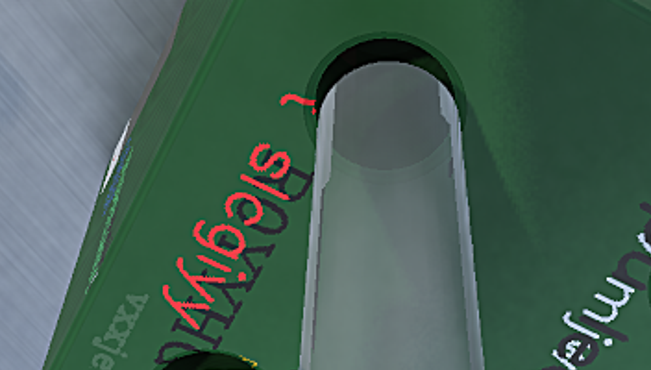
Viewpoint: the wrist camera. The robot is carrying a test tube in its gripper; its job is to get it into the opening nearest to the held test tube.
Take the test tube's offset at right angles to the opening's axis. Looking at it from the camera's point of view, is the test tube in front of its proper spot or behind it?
front
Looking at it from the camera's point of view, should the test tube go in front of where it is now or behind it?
behind
